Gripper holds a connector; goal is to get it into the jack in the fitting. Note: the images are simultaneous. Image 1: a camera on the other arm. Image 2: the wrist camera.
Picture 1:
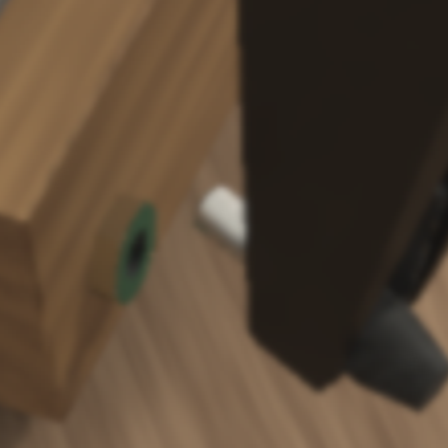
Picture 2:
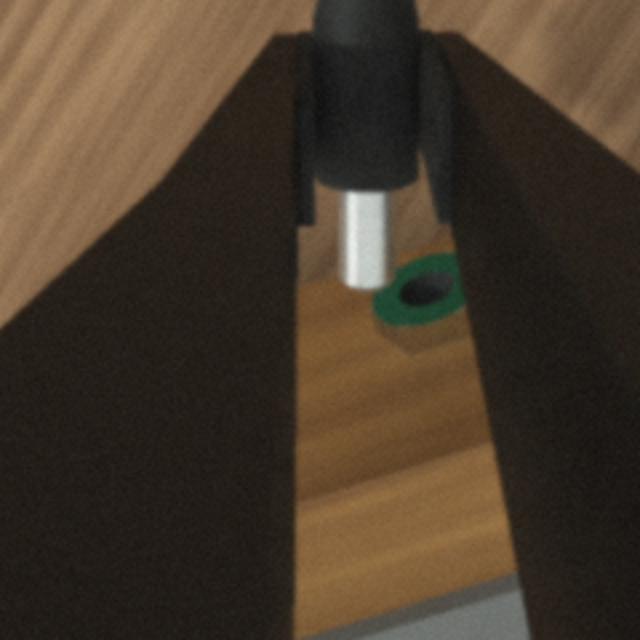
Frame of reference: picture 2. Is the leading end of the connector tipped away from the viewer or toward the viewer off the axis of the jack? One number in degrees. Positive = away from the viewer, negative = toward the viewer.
-7.6

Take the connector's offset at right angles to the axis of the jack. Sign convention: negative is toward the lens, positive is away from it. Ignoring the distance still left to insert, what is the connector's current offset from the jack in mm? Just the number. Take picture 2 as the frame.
-5.8

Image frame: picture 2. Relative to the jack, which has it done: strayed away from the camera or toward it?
toward
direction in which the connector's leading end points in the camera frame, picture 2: [0.01, 0.98, 0.19]
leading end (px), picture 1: (204, 203)

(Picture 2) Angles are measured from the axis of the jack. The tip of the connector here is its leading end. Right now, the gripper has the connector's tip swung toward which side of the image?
Left
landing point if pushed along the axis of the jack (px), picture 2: (389, 339)
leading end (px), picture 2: (367, 283)
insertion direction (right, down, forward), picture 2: [0.32, 0.88, 0.35]
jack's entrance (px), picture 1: (136, 254)
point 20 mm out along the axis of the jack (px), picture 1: (301, 304)
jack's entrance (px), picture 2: (426, 288)
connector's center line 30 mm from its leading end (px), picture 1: (412, 370)
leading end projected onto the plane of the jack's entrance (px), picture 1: (147, 186)

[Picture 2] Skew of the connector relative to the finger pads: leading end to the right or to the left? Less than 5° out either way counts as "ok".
ok
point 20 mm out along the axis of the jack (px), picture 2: (363, 123)

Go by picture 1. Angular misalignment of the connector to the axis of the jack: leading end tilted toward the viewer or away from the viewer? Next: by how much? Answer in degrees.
away, 4.0°

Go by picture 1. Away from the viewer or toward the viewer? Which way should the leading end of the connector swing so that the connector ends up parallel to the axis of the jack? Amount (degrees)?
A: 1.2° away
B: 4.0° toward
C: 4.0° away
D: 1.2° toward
B
